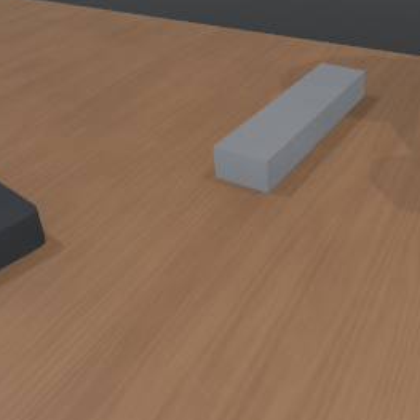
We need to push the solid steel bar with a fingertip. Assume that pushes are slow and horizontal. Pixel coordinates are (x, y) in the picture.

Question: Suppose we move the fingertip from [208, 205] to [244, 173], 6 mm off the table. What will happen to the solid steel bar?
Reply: It slides along with almost no turn.
